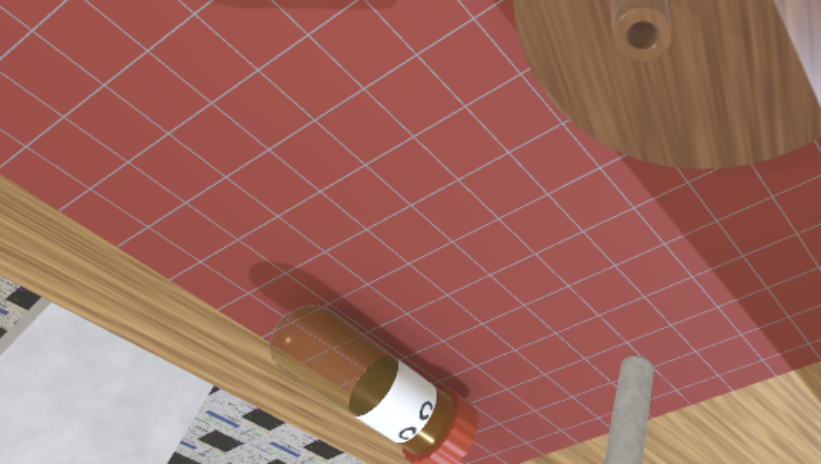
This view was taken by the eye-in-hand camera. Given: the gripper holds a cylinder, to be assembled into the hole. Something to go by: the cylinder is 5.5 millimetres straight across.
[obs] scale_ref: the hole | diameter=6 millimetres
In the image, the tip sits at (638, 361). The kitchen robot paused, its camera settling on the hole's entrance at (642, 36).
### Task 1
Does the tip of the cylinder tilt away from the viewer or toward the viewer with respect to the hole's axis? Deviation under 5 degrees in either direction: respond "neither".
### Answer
neither

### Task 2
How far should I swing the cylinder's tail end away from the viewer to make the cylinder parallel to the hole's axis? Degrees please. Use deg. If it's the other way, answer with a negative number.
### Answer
-2

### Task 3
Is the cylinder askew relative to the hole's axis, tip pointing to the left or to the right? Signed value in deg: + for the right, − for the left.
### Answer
10

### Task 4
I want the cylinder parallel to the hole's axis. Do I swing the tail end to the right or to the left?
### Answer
Right

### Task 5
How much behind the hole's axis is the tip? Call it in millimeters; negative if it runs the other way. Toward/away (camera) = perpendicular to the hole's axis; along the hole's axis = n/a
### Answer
38

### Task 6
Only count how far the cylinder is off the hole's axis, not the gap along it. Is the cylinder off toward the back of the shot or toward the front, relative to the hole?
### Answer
Toward the back
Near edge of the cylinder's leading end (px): (637, 355)
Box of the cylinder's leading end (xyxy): [627, 355, 649, 367]
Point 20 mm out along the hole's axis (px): (648, 90)
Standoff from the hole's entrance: 44 mm
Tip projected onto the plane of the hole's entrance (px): (630, 184)
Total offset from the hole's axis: 38 mm
